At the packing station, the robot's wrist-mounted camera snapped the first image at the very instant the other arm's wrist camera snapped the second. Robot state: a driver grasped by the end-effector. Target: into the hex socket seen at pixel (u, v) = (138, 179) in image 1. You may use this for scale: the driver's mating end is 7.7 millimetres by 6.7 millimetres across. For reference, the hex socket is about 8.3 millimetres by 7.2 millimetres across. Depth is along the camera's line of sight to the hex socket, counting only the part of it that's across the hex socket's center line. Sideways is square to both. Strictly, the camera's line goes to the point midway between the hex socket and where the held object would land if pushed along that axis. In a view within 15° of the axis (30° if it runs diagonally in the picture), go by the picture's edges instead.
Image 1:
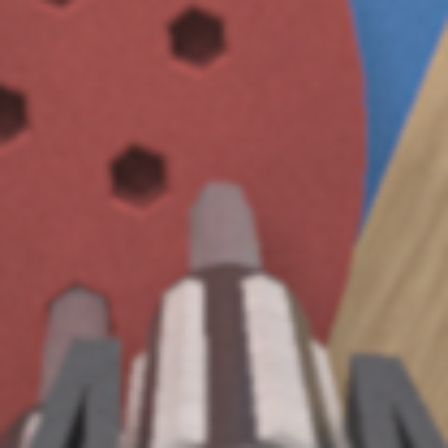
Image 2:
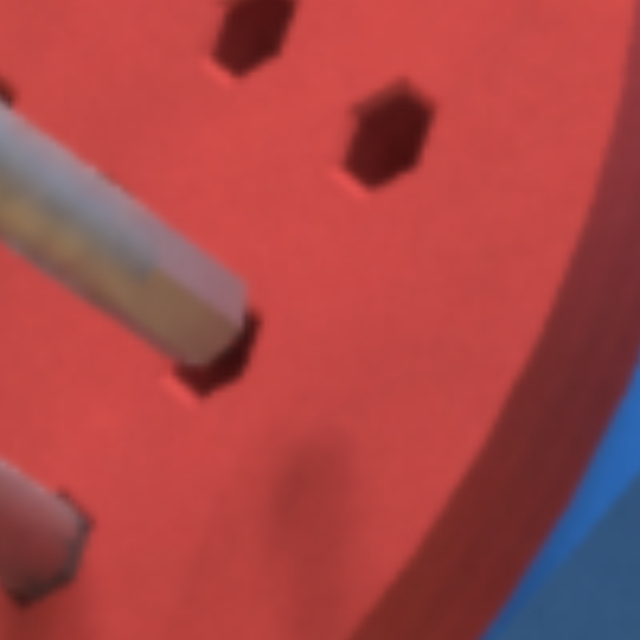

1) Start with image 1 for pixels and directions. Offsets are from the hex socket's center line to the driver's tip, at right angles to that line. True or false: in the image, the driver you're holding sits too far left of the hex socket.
False
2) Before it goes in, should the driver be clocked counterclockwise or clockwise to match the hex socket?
clockwise
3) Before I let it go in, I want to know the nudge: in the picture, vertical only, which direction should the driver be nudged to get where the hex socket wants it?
Up
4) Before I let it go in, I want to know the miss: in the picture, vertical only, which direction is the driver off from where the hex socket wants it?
Down
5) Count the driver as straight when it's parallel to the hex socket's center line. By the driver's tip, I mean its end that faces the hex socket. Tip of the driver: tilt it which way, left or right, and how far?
2° to the left
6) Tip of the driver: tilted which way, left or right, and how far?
2° to the right
